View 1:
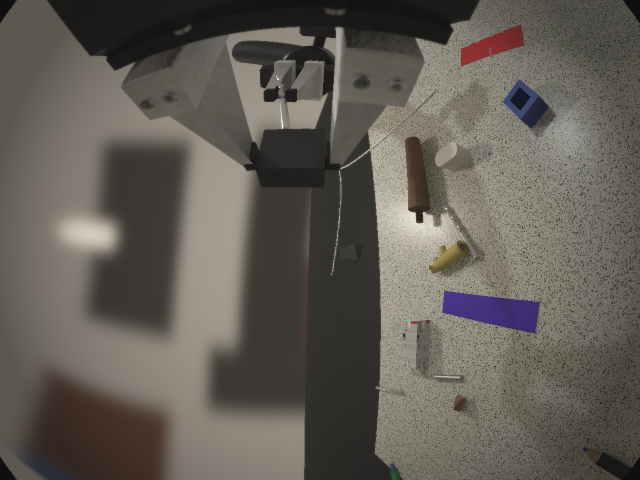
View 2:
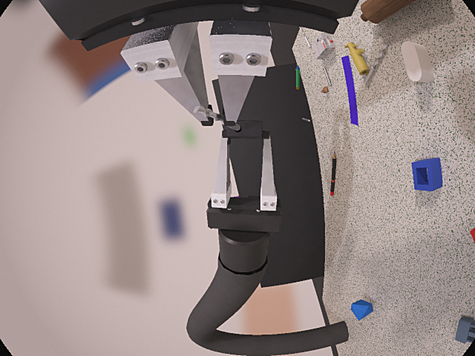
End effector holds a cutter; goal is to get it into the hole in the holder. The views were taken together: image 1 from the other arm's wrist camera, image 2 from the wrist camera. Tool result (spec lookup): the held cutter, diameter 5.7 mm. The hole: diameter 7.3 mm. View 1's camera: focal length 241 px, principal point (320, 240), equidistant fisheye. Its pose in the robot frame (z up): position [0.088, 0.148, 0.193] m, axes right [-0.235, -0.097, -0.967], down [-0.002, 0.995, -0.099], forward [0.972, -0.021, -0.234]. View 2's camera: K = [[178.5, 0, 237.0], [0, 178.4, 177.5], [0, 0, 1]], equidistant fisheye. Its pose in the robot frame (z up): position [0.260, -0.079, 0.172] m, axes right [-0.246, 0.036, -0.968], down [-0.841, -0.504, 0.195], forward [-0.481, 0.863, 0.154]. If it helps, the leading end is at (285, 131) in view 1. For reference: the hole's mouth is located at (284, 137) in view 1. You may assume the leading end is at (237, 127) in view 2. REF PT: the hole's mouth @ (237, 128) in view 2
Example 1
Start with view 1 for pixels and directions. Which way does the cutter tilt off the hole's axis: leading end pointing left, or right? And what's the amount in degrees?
10 degrees right
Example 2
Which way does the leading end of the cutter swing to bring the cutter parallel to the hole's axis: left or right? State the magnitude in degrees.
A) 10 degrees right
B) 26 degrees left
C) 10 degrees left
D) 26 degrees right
C
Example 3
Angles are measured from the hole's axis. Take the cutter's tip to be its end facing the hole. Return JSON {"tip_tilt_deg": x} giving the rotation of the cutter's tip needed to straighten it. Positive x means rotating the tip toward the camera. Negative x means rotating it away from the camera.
{"tip_tilt_deg": -3}
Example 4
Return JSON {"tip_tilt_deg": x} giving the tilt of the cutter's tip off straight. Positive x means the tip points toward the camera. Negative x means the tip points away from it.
{"tip_tilt_deg": 3}
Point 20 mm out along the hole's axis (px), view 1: (287, 117)
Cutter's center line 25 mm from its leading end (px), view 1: (283, 108)
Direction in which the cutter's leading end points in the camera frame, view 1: [0.16, 0.90, -0.39]
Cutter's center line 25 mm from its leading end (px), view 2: (228, 123)
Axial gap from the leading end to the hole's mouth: 6.1 mm
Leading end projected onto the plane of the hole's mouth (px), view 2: (238, 128)
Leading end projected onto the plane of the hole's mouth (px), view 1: (284, 138)
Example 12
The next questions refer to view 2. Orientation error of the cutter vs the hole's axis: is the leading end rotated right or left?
Right
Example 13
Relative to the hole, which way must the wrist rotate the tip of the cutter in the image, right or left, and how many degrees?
Left, 10 degrees
